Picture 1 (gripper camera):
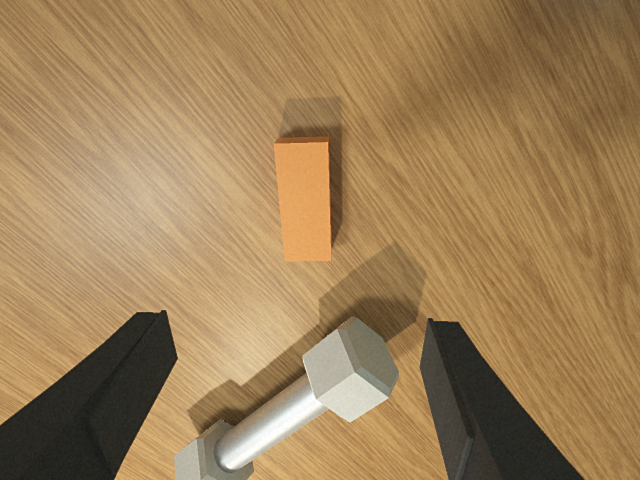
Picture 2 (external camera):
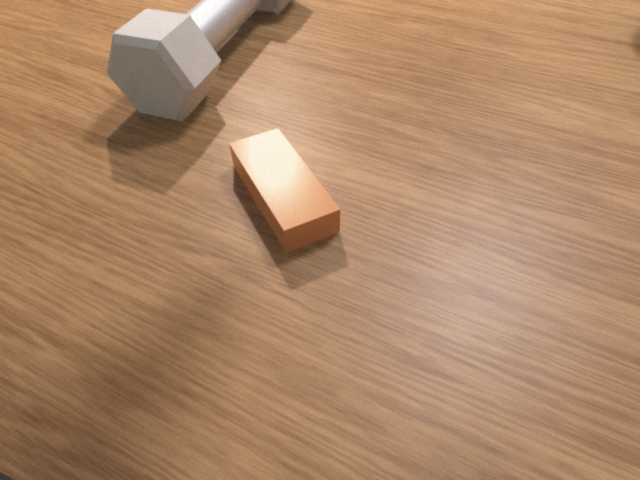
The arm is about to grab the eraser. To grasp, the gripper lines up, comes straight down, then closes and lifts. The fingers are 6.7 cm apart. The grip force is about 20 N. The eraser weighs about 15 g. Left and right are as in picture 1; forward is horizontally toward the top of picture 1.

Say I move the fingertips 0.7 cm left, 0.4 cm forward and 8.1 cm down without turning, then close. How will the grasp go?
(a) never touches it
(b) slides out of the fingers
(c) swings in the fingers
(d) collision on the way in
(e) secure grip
a
